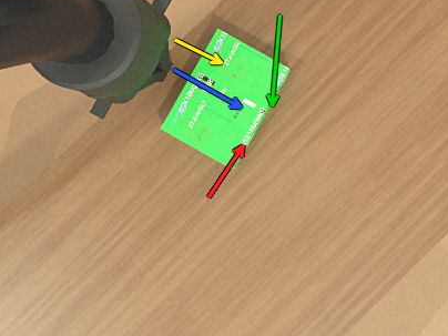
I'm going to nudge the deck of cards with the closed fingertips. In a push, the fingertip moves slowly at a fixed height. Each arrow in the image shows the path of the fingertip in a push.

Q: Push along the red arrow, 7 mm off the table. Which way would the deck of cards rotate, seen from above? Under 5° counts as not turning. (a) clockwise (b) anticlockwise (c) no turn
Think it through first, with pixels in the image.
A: The push goes from (209, 196) to (242, 146).
In the image, it goes mostly up.
The center of mass is at (226, 99).
The push's line passes right of the center of mass.
Pushing up, right of the center of mass, turns it counterclockwise.
Answer: b
